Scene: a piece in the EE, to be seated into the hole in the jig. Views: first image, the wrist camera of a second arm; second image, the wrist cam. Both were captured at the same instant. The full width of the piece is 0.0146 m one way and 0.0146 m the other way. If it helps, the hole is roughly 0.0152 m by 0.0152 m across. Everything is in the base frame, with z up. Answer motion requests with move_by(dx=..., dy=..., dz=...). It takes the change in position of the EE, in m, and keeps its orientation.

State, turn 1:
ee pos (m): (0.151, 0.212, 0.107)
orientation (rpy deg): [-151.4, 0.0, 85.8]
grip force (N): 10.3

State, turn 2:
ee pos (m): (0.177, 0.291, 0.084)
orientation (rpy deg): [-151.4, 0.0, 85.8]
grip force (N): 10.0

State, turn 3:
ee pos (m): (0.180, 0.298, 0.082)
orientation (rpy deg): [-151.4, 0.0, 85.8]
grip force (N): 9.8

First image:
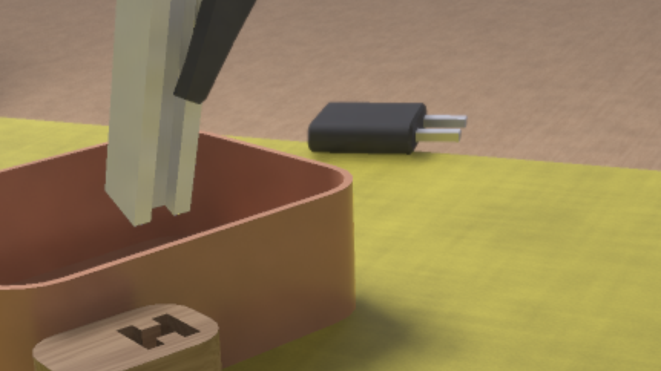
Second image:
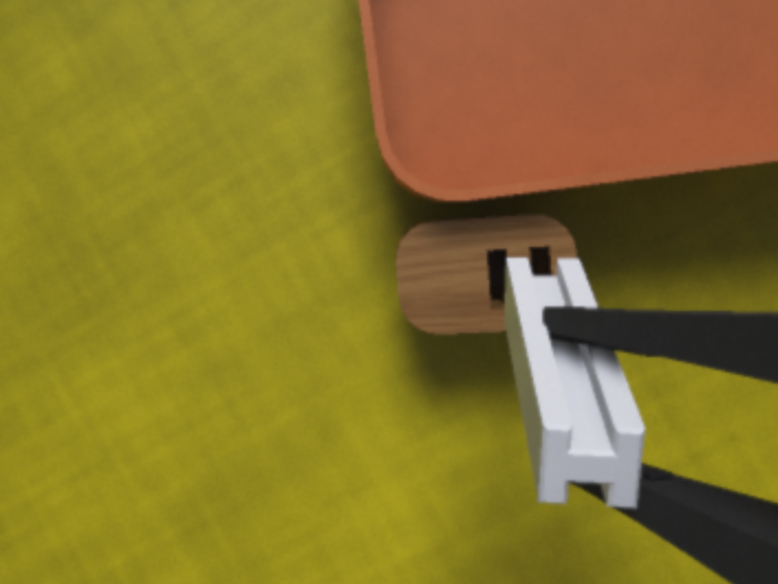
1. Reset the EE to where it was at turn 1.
move_by(dx=-0.029, dy=-0.086, dz=0.025)
